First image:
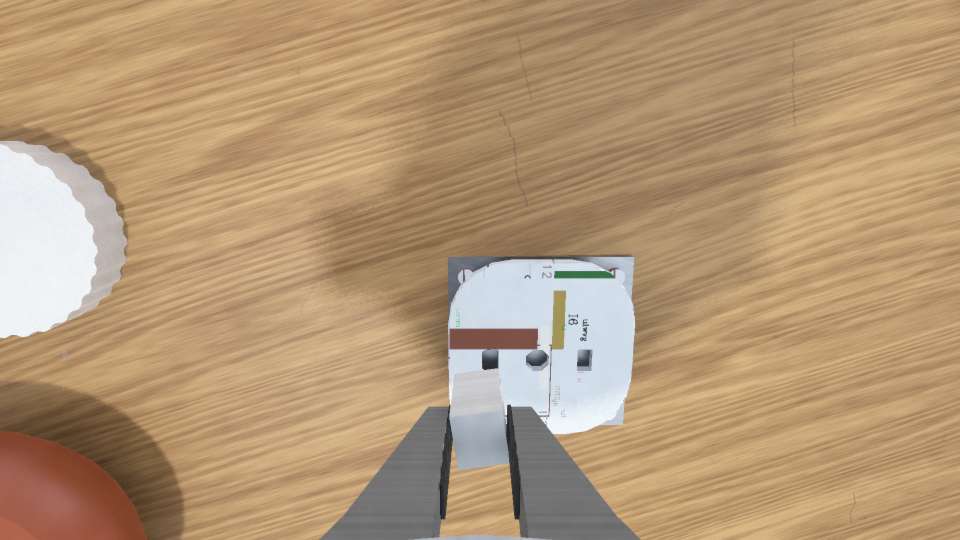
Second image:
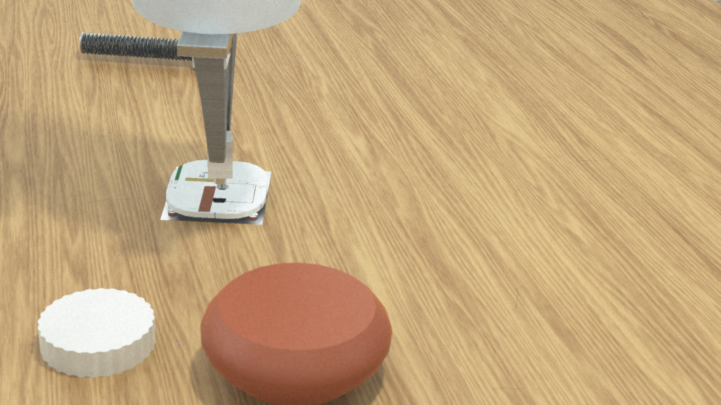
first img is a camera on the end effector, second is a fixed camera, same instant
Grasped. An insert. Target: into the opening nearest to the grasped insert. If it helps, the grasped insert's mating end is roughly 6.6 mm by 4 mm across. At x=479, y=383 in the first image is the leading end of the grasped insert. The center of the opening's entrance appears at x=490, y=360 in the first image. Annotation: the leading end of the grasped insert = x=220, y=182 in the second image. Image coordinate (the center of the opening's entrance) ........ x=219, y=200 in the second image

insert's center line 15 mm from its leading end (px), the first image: x=479, y=410
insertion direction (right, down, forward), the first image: [0.00, -0.22, 0.97]
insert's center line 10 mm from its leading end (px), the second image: x=220, y=166
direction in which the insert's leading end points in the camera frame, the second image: [-0.05, 0.84, 0.54]
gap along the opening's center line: 14 mm
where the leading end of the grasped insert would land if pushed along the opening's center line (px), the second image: x=220, y=203
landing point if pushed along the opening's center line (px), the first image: x=479, y=364
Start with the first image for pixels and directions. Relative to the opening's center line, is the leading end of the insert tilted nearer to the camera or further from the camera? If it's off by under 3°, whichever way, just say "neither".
neither
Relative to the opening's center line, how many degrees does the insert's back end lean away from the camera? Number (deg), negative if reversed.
0
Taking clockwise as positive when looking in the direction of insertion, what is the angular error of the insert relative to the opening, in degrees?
-8°
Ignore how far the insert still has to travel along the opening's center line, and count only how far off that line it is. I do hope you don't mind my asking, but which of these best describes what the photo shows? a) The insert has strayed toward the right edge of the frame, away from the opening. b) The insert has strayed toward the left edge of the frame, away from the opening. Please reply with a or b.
b
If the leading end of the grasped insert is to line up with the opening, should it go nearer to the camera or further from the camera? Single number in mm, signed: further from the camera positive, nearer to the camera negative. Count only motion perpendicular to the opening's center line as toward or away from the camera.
-1
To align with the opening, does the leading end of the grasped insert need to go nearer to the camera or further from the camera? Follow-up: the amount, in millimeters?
nearer, 1 mm
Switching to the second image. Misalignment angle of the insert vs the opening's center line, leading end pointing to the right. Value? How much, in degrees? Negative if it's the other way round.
0
